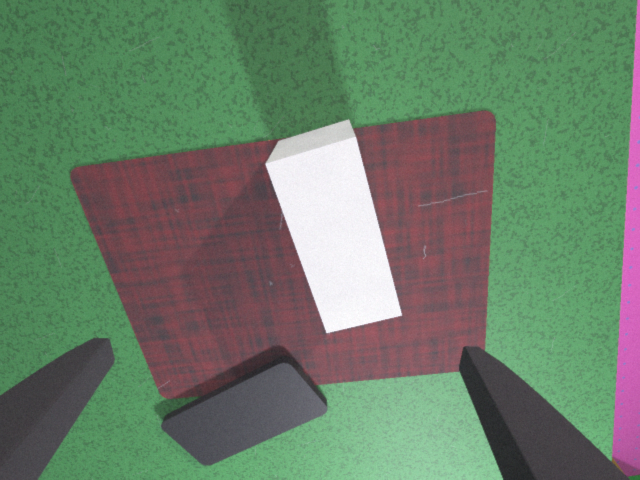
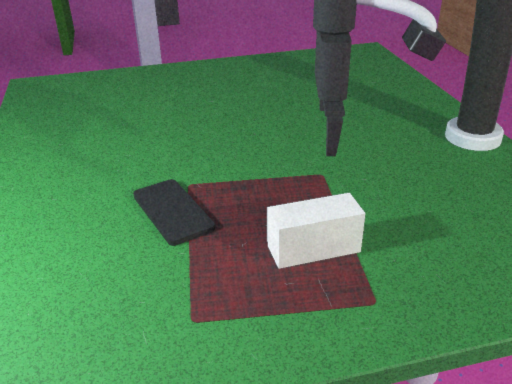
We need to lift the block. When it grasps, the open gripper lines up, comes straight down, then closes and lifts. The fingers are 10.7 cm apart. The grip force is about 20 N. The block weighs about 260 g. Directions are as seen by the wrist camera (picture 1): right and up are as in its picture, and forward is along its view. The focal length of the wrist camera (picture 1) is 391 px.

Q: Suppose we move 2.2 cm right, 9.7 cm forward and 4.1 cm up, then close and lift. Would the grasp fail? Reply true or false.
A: false

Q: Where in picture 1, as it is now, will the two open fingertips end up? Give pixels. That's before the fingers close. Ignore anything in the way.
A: [245, 225] and [438, 229]
